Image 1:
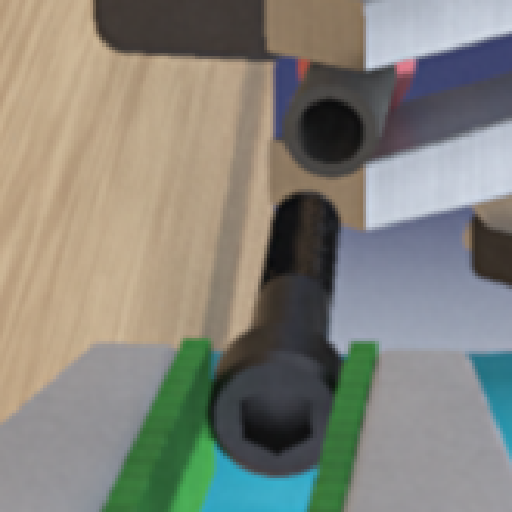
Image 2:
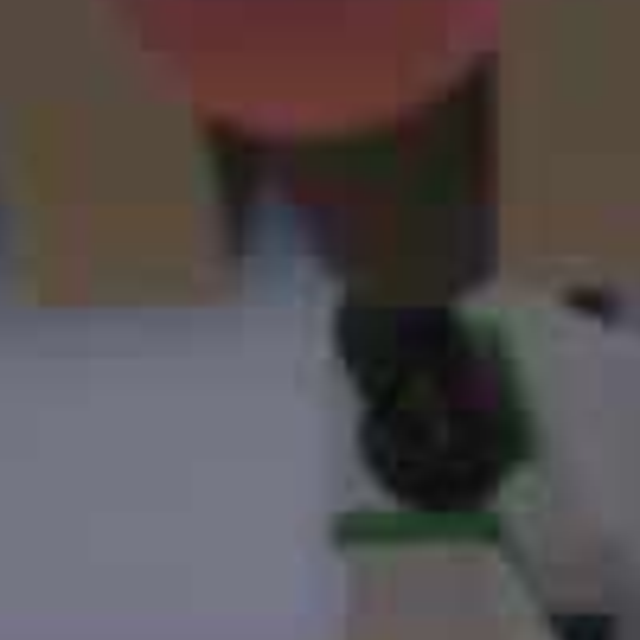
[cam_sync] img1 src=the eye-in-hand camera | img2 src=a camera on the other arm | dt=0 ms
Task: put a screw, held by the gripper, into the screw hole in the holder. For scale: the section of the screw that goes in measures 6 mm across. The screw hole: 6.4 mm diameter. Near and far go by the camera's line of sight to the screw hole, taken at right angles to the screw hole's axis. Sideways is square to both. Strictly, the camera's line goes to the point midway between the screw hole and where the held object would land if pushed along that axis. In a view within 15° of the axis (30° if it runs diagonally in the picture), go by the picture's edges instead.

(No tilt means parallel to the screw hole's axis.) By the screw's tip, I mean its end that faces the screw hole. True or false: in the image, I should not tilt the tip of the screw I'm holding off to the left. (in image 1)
True
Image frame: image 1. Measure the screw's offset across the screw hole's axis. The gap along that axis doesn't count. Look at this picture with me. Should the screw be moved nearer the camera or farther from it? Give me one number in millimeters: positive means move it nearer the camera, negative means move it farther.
+2.8 mm
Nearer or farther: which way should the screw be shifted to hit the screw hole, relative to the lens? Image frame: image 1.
Nearer
